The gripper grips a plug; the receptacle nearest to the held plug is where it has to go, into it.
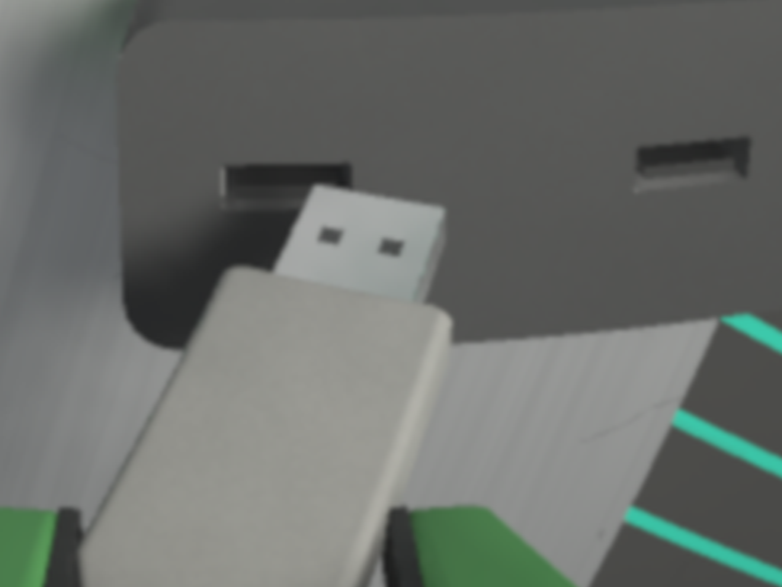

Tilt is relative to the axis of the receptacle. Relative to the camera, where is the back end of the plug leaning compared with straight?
Away from the camera
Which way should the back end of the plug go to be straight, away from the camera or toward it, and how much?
Toward the camera, 20.6 degrees.
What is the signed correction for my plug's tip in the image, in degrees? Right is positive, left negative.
-25.4°
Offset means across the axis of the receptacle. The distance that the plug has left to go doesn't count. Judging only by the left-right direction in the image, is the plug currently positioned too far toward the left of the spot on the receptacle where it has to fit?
No
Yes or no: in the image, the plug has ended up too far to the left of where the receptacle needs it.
No
